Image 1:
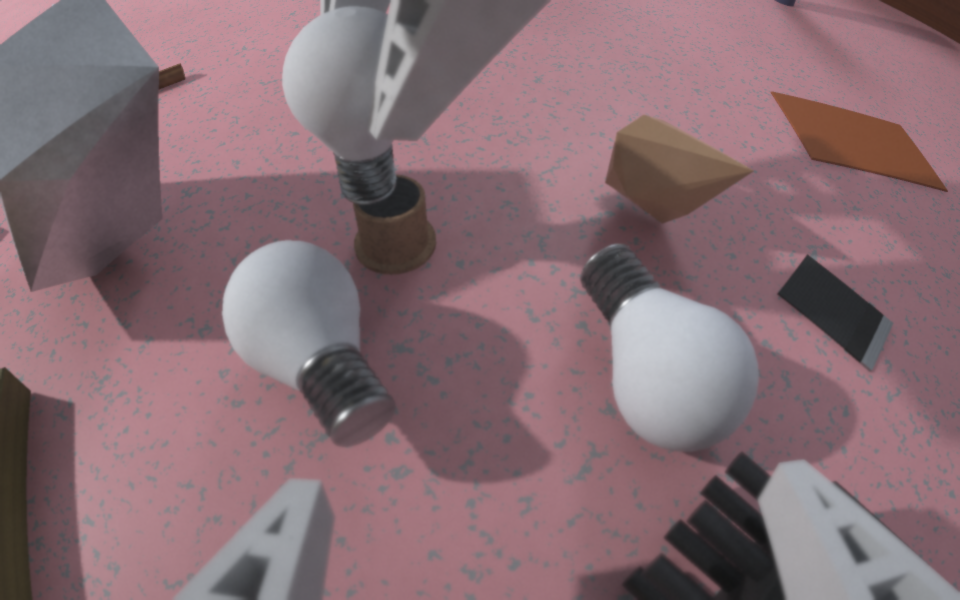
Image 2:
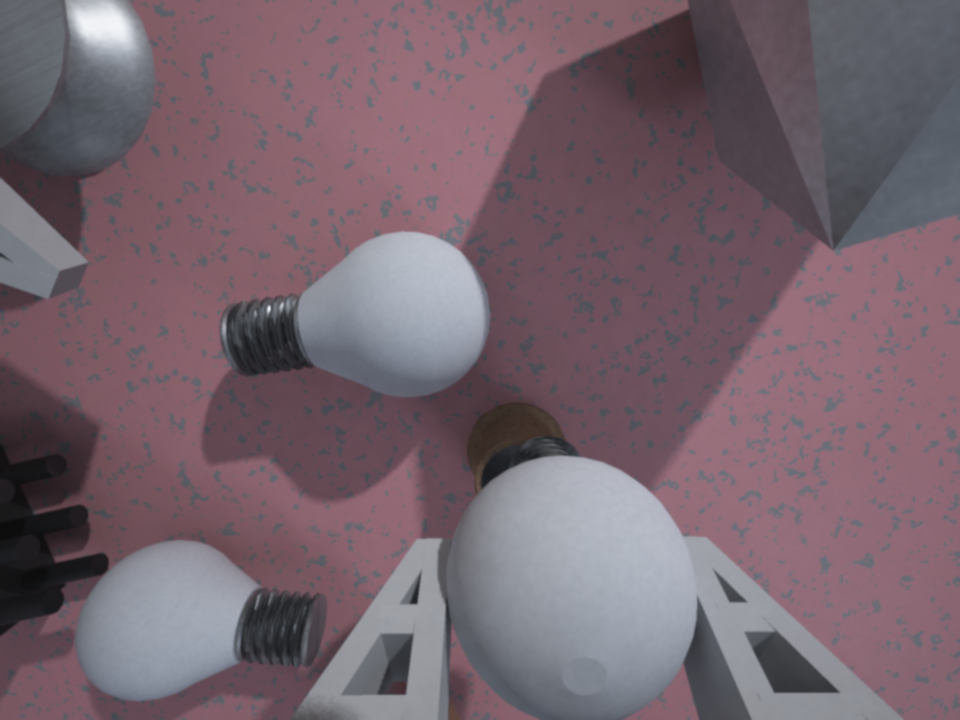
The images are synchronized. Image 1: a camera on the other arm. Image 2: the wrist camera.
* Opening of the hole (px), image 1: (388, 196)
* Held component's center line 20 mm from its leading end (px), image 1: (358, 119)
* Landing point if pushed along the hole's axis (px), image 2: (545, 466)
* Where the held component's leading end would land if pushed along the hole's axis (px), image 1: (369, 190)
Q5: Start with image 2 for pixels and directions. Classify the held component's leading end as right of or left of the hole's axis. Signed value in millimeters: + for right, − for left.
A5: 5.0
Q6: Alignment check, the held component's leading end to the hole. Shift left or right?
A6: Left
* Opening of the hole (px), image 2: (521, 483)
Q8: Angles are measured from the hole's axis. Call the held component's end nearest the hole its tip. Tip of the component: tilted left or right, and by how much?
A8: Right by 2.0°
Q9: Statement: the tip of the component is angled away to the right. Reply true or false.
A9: true
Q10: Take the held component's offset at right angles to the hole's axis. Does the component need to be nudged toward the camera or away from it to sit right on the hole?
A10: Away from it
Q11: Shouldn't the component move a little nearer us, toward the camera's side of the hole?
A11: No
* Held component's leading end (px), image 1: (368, 186)
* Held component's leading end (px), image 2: (546, 469)
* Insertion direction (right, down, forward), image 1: [-0.02, 0.61, 0.79]
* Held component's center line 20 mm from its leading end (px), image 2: (557, 527)
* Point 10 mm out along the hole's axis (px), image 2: (525, 510)
